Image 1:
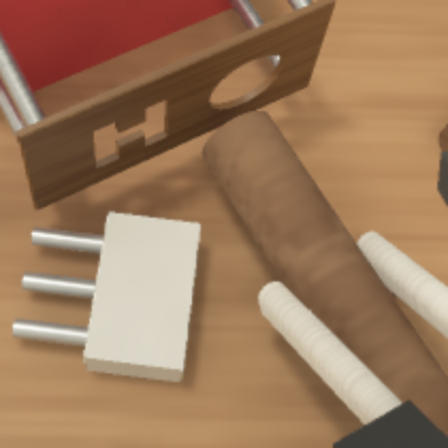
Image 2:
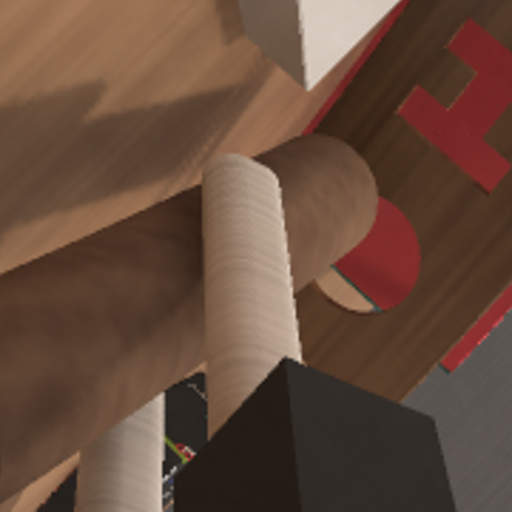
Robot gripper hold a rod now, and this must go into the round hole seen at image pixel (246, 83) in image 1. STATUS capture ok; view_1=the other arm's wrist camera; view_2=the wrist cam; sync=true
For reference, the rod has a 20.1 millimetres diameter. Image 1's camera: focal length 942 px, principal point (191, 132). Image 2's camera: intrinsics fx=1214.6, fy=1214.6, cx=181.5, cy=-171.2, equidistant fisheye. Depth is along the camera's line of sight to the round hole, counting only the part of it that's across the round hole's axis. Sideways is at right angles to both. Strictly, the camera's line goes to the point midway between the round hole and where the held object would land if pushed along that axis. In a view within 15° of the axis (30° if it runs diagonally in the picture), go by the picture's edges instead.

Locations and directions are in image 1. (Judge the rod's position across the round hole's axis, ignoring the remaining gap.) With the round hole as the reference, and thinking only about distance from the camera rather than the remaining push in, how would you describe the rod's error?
Further from the camera than the target
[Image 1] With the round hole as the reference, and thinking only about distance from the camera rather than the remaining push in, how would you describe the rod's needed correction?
Closer to the camera
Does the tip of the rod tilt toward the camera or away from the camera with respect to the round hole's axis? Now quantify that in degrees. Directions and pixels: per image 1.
Away, 4 degrees
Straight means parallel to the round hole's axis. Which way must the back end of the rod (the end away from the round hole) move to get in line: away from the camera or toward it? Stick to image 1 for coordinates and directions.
Away from the camera
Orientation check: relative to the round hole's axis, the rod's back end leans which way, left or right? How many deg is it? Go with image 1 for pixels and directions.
Right, 1 degree
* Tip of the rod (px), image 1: (236, 136)
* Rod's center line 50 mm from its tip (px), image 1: (343, 300)
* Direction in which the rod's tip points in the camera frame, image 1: [-0.48, -0.76, 0.44]
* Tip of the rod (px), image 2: (317, 195)
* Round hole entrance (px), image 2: (358, 254)
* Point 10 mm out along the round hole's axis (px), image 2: (333, 269)
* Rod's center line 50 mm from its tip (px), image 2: (163, 290)
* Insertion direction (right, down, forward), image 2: [0.51, 0.07, 0.85]
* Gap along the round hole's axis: 0.8 cm
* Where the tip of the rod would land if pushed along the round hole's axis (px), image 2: (337, 186)
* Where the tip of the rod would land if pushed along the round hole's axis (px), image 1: (221, 112)
